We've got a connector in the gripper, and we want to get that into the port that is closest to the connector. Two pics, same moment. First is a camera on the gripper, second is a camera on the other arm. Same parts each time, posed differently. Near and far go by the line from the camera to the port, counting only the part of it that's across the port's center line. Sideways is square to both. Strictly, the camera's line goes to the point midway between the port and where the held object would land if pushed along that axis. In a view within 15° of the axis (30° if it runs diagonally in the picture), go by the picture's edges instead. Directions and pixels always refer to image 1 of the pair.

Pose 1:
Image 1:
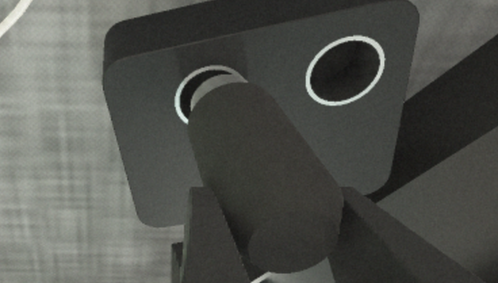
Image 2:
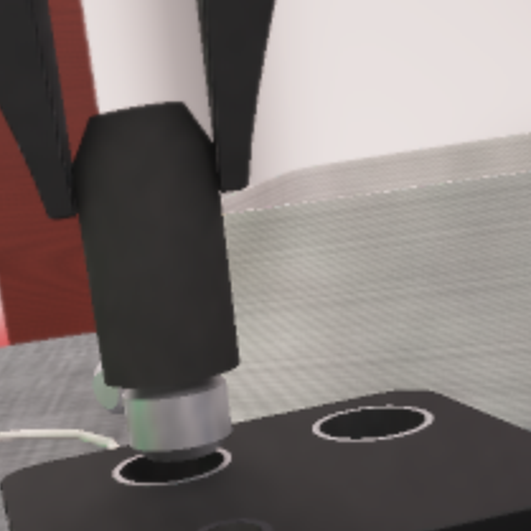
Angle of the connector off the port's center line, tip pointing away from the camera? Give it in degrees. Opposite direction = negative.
2
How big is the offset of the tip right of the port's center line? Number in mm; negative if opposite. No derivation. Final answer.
2.3
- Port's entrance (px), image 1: (211, 98)

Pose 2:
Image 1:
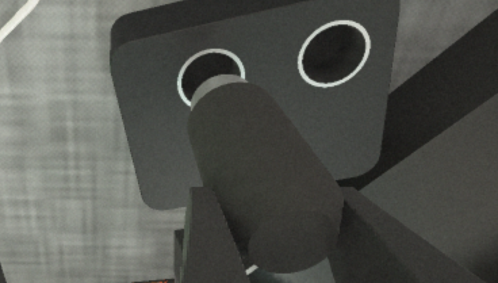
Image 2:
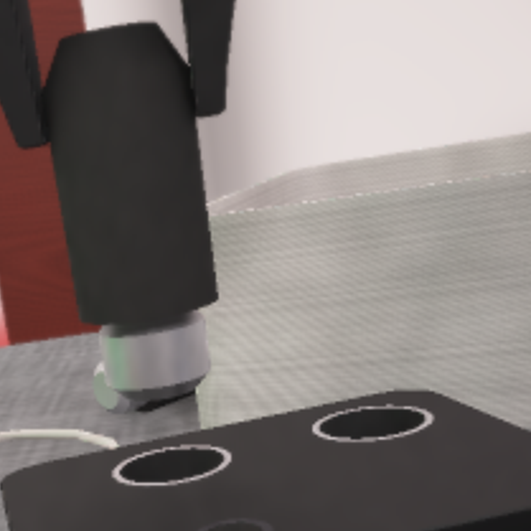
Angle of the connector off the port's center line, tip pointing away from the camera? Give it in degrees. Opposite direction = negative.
0
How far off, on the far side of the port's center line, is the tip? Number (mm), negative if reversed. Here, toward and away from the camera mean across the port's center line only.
0.0
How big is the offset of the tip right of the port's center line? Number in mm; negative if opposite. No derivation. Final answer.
0.0
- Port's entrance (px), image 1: (210, 81)

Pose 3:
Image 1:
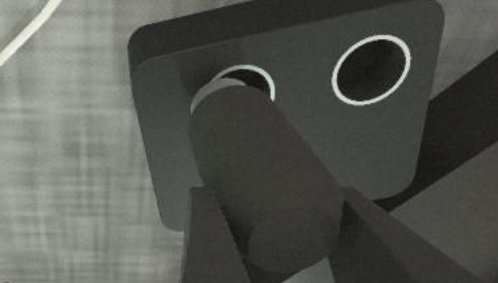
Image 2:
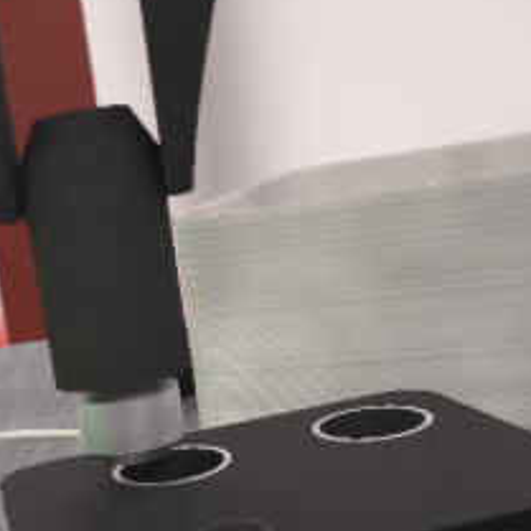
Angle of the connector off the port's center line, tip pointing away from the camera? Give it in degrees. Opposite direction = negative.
2
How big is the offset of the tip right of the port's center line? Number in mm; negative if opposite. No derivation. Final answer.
-5.1
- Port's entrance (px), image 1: (238, 98)

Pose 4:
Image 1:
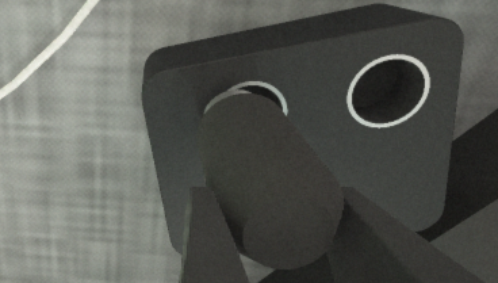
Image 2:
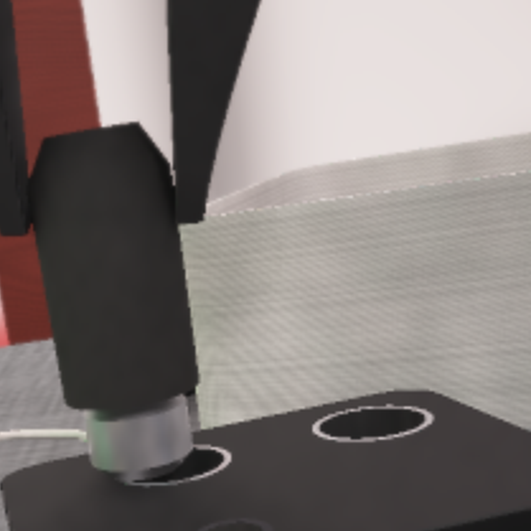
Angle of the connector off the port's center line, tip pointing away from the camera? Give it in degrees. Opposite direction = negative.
0
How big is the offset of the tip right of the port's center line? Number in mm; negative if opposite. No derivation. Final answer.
-4.3
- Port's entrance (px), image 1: (249, 116)

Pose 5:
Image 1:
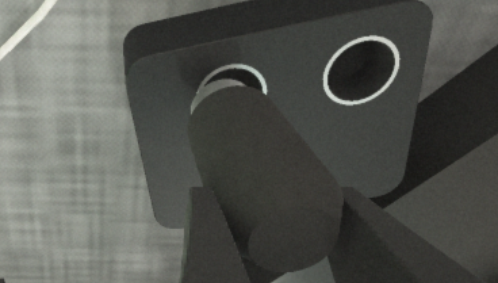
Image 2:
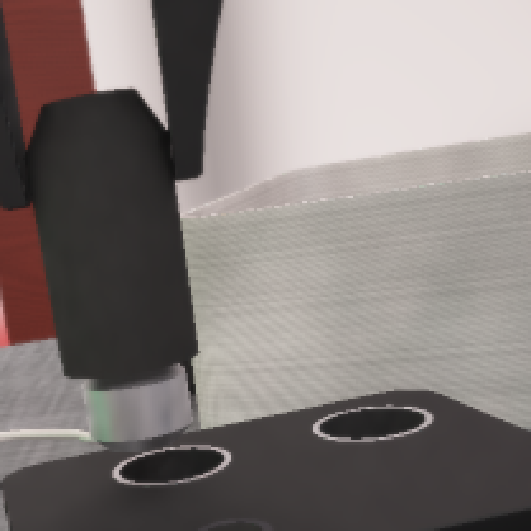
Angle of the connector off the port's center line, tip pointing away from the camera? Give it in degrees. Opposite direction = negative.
2
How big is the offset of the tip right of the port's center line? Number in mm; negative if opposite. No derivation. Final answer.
-3.7
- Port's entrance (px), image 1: (231, 97)
